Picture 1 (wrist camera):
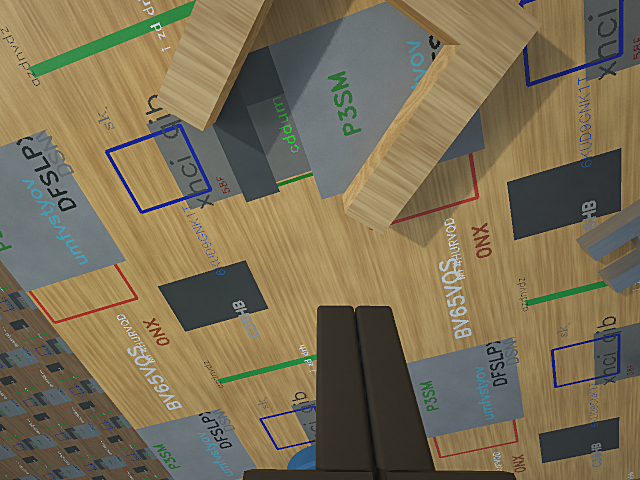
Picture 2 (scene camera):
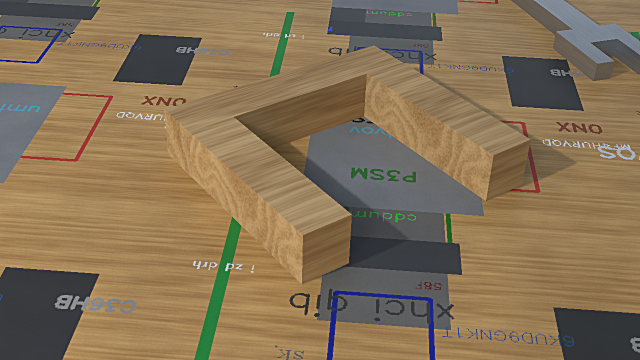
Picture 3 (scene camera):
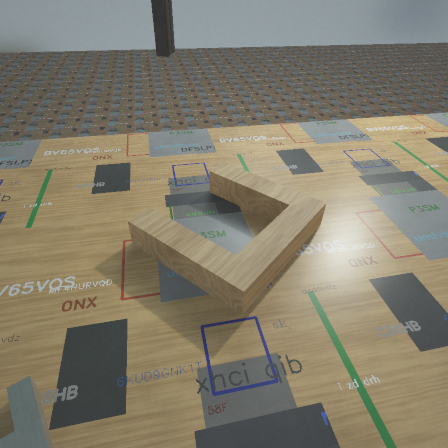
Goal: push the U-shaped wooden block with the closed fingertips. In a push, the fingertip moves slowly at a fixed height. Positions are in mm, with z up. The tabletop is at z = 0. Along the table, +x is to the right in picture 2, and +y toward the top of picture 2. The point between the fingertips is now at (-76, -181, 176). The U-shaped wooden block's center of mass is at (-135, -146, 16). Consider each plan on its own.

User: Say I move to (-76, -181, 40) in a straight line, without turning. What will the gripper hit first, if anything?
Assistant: Nothing

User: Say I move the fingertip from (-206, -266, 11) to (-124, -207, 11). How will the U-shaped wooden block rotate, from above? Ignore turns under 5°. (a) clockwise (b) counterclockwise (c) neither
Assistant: b

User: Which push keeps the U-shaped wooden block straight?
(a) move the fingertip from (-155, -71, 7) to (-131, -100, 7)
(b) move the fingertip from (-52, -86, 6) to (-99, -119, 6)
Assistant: (b)

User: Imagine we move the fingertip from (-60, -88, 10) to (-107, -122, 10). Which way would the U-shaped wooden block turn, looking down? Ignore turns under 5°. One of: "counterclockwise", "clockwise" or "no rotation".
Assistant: no rotation

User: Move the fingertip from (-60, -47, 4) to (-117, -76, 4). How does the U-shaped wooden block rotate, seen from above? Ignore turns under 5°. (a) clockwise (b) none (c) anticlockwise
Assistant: c

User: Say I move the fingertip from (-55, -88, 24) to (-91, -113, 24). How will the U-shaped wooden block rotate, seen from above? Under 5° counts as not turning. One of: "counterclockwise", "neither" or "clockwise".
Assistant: neither

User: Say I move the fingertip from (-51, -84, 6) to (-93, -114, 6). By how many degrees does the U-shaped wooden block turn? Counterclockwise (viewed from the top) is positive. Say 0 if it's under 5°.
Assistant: 0

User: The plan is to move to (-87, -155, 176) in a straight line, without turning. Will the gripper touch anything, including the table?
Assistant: No.

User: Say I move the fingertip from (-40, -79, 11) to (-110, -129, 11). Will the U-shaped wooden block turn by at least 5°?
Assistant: No

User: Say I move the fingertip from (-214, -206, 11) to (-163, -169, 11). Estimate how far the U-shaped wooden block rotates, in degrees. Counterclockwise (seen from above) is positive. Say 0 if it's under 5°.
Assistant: 0

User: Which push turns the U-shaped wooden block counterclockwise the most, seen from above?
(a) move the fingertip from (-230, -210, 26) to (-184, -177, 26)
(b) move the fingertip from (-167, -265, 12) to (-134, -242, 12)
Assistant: (b)
